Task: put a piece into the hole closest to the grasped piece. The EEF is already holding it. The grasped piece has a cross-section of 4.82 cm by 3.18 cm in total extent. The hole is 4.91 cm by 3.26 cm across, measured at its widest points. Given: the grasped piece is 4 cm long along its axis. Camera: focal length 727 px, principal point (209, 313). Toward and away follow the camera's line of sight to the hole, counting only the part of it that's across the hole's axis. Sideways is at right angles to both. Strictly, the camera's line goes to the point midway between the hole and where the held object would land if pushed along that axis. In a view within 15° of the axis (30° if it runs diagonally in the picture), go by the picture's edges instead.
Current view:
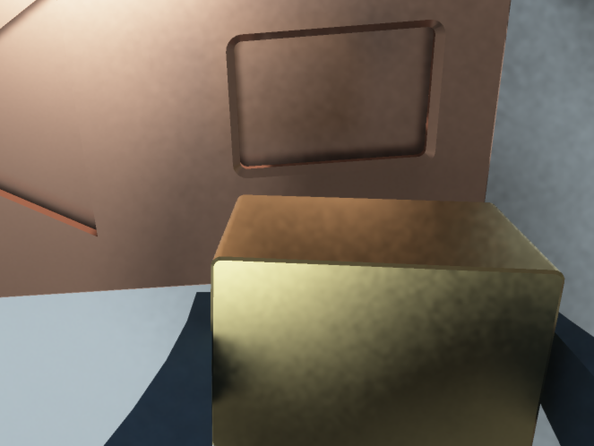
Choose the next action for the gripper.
Tilt the piece's rear end 2° right and 11° away from the camera, pivoting on its leading end. Twist it 4° counterclockwise, as seen from its rear end. Shift the piece 9.8 mm right and 15.3 mm toward the camera. Then slide it straight in.
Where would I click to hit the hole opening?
(334, 103)
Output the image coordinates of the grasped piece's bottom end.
(357, 277)
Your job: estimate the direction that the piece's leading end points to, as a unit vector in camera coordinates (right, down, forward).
[0.13, -0.37, 0.92]
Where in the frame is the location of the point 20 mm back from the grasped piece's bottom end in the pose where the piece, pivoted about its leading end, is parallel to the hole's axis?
(376, 333)
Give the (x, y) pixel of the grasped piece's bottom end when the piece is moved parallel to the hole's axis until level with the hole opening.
(320, 171)
